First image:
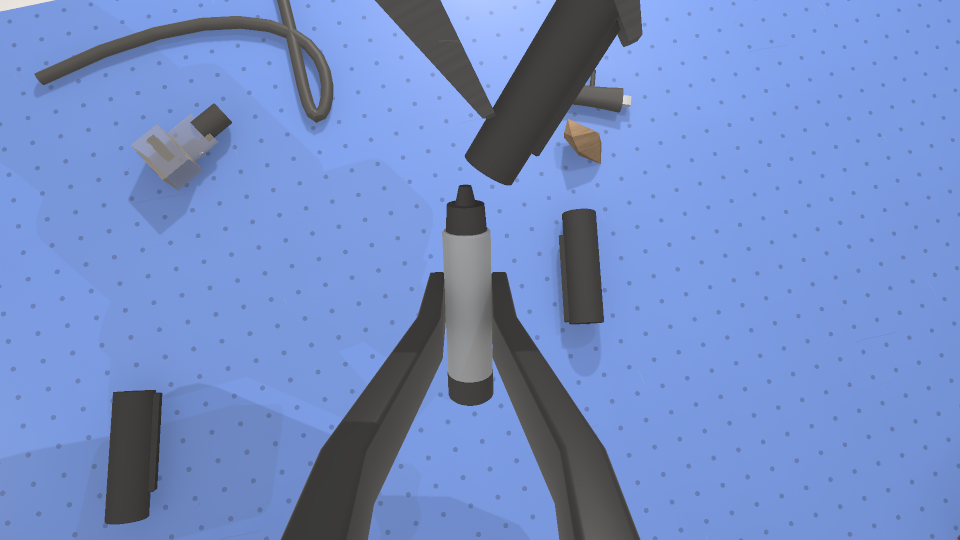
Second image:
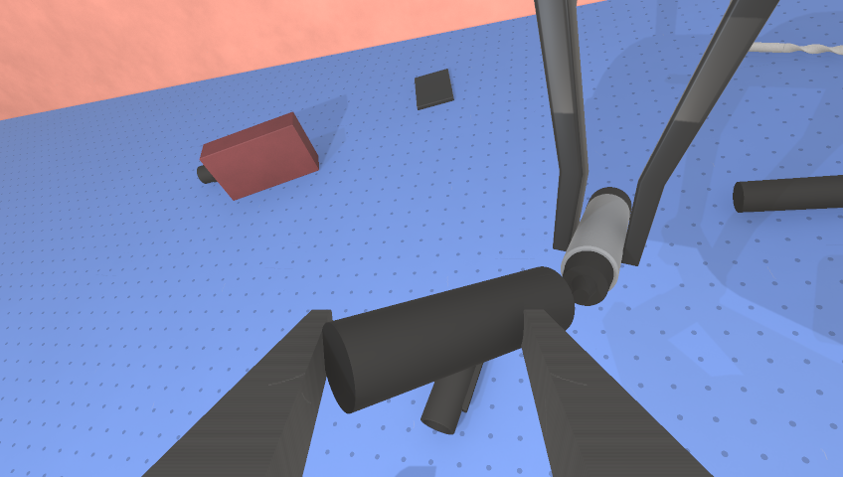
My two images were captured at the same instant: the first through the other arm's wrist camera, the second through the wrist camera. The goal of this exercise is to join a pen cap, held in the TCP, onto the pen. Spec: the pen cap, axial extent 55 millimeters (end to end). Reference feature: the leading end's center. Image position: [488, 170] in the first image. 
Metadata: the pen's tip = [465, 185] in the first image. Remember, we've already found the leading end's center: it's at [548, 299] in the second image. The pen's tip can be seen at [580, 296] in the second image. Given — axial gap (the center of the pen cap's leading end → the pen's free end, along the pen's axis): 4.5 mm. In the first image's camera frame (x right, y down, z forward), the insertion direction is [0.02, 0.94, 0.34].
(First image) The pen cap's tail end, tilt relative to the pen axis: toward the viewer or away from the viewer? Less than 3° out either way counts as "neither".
toward

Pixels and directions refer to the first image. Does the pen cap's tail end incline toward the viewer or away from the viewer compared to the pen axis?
toward

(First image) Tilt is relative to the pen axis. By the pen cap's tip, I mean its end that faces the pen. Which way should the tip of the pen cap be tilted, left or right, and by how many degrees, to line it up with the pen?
Right, 32.0 degrees

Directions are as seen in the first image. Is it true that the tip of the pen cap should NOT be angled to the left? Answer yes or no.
yes

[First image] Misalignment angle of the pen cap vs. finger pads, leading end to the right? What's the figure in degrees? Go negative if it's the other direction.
-57.7
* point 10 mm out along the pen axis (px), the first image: [464, 152]
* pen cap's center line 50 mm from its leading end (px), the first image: [583, 14]
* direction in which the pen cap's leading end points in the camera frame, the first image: [-0.51, 0.79, 0.34]
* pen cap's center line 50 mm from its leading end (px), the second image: [360, 359]
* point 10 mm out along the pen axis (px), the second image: [574, 317]
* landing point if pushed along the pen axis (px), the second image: [551, 291]
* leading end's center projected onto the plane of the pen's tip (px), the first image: [488, 185]
